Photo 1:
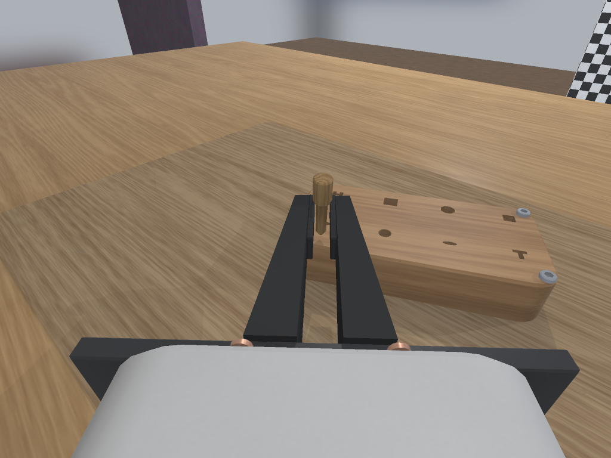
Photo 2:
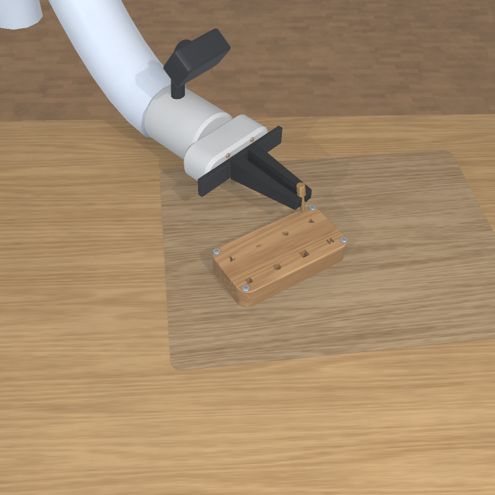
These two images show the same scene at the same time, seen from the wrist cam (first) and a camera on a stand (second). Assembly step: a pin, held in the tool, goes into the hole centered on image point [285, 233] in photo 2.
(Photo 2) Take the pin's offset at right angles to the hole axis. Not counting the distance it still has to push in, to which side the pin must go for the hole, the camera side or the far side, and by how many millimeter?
To the camera side, 27.6 mm.
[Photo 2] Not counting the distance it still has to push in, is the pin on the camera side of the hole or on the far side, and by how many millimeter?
On the far side, 27.6 mm.
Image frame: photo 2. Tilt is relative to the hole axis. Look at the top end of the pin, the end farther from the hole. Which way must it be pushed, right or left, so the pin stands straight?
Right
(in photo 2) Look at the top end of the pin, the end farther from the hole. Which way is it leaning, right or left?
Left
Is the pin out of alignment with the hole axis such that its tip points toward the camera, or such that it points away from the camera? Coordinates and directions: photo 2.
toward
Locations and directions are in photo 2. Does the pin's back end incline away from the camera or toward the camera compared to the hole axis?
away
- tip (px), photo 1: [320, 234]
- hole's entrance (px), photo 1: [384, 232]
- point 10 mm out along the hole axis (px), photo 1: [387, 215]
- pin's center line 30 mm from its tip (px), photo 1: [322, 182]
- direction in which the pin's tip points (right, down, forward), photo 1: [-0.01, 0.69, 0.72]
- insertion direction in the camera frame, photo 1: [0.00, 0.81, 0.59]
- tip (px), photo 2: [302, 212]
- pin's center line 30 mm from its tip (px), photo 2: [300, 186]
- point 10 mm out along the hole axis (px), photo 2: [286, 225]
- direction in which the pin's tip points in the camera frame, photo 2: [0.12, 0.73, 0.67]
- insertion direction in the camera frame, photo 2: [-0.03, 0.66, 0.75]
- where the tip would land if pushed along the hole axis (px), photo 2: [302, 213]
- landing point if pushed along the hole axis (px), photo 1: [320, 238]
